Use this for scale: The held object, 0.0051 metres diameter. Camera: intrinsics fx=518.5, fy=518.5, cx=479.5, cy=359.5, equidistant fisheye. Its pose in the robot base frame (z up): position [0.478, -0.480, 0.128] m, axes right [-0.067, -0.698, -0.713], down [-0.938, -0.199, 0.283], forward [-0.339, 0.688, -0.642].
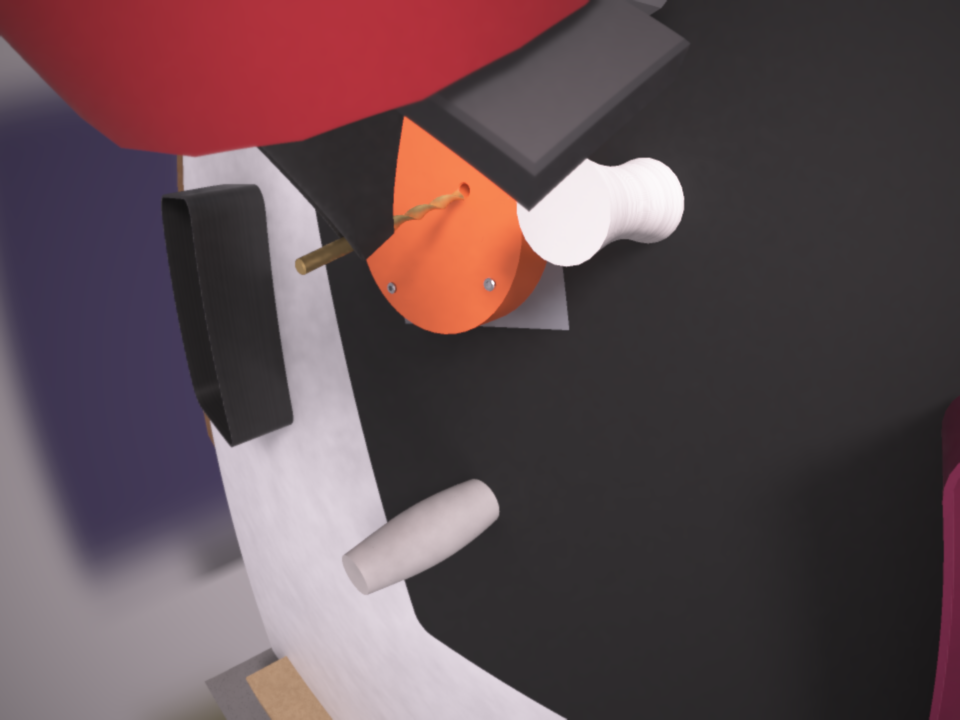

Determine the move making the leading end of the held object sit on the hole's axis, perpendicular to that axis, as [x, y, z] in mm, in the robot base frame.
[1.7, -1.4, -0.2]
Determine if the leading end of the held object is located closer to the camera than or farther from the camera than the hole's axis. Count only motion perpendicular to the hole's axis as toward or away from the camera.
Farther
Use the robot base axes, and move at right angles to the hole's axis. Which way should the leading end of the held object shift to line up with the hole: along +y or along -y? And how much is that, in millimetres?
-y, 1 mm
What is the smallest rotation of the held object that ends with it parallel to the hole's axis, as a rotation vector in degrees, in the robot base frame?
[-2, 11, 1]
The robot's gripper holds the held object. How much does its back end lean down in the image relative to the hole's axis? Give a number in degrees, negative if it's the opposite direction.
+11
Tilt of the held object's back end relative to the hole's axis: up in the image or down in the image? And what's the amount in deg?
Down, 11°
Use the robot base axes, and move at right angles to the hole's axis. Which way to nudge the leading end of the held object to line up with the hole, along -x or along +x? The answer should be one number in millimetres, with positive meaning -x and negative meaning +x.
-2
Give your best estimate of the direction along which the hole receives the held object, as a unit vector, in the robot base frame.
[-0.01, 0.10, -0.99]
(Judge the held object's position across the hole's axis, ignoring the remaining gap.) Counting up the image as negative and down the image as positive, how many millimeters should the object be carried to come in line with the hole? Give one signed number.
-2 mm
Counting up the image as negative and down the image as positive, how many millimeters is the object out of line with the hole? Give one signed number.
+2 mm
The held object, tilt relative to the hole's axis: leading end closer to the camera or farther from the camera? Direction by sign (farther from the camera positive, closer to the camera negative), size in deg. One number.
+2
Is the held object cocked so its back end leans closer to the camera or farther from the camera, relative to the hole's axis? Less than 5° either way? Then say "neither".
neither
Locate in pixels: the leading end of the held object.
[459, 195]
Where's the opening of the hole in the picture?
[463, 190]
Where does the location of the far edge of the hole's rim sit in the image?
[458, 191]
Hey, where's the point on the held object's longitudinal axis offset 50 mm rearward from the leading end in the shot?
[360, 238]
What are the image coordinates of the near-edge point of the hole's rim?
[468, 190]
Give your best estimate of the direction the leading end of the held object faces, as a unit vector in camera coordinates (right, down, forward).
[0.58, -0.48, 0.66]
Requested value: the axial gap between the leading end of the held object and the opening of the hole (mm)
1 mm
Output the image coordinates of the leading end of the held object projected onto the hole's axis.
[462, 190]
